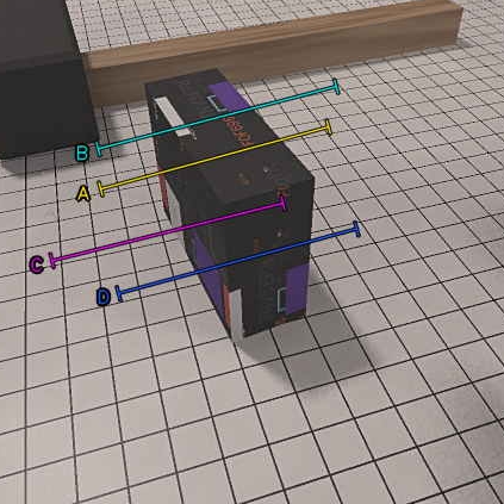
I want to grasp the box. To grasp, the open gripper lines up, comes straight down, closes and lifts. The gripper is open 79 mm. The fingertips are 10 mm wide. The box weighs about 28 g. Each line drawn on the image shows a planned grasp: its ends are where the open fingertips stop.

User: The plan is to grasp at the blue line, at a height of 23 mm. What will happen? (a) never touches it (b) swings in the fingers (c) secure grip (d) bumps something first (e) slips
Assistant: c
